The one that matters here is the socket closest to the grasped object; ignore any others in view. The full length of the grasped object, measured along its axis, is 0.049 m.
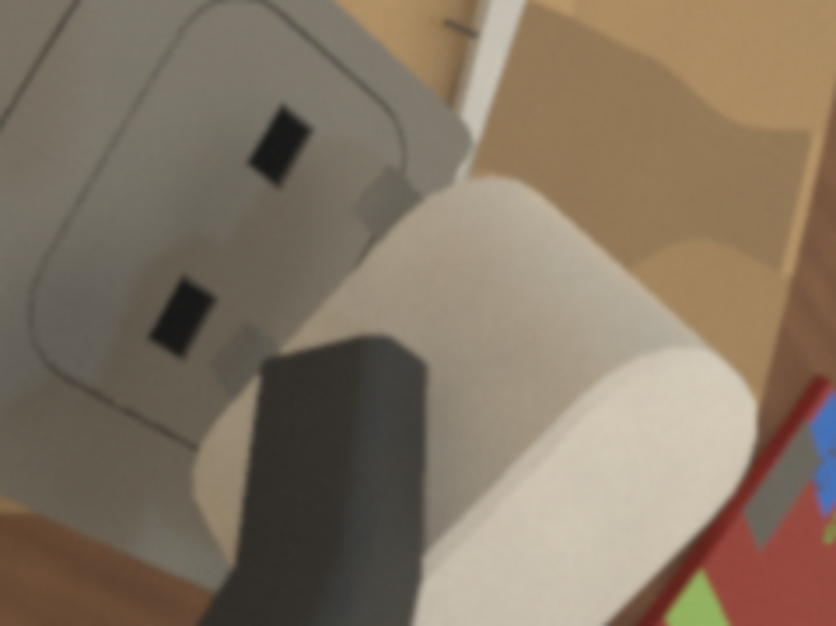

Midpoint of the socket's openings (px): (232, 230)
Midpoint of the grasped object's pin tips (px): (307, 270)
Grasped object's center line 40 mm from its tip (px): (495, 511)
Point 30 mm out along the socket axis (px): (410, 286)
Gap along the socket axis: 11.4 mm
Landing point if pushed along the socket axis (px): (247, 250)
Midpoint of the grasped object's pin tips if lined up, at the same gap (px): (292, 249)
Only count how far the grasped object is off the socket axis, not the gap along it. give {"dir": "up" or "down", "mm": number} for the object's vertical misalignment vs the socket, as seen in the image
{"dir": "down", "mm": 1.6}
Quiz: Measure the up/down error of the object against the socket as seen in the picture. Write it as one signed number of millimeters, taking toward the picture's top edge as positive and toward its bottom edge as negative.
-1.6 mm
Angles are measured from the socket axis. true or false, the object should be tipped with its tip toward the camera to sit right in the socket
true
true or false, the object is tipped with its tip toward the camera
false
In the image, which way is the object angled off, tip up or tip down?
Tip up
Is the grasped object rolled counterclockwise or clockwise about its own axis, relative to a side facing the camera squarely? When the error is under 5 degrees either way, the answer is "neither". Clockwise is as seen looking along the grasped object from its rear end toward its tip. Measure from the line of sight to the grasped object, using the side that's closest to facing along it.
Counterclockwise
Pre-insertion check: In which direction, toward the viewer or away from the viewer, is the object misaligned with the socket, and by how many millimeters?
Away from the viewer, 2.7 mm
